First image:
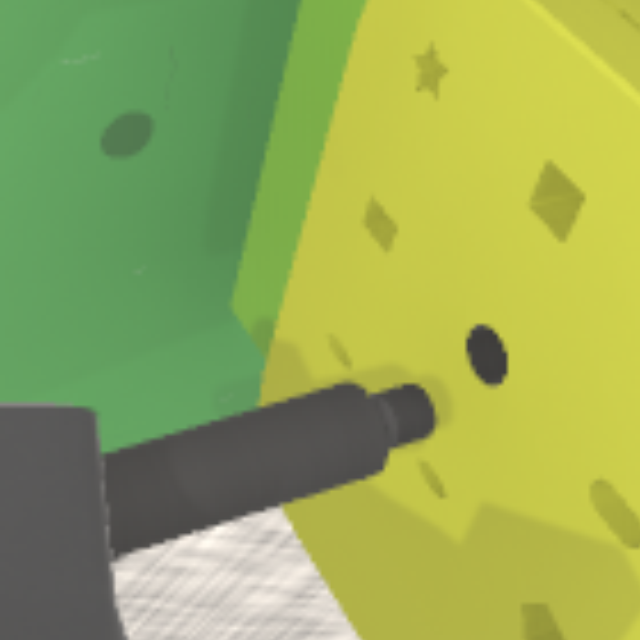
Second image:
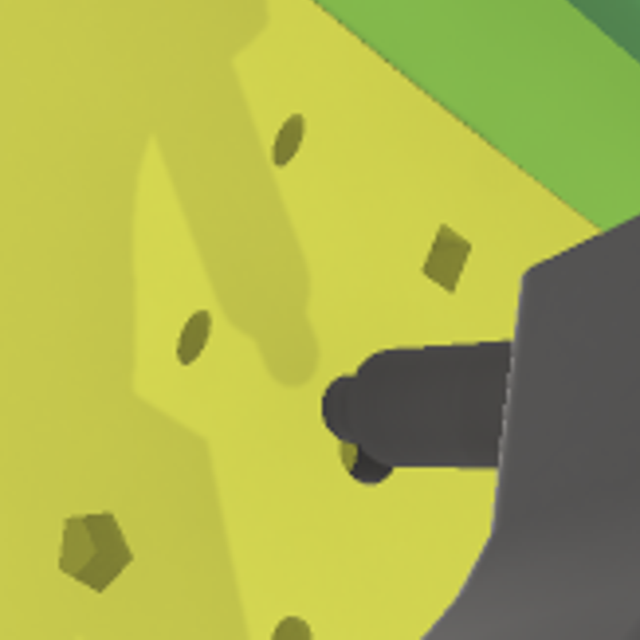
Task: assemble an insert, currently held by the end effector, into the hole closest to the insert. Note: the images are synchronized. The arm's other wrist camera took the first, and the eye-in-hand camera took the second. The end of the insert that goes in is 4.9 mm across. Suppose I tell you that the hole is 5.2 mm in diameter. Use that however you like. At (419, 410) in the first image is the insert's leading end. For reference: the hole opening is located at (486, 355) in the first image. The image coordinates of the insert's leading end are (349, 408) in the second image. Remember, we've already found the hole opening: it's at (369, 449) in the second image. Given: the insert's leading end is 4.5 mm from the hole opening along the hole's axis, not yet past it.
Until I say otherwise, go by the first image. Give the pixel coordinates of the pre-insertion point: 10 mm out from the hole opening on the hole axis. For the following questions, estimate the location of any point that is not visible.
(381, 383)
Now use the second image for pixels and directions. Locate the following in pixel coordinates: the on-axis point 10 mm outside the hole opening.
(455, 450)
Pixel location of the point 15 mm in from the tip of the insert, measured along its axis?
(482, 405)
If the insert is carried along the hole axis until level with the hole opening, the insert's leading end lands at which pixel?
(313, 409)
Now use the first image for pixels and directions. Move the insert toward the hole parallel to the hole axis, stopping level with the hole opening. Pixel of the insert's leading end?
(464, 397)
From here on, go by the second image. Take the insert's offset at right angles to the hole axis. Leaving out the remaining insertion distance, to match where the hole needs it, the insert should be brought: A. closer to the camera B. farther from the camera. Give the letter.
B
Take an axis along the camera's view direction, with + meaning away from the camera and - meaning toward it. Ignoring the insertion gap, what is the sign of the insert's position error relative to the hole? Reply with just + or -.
-
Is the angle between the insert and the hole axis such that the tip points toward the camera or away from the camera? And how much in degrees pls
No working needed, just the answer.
away, 2°
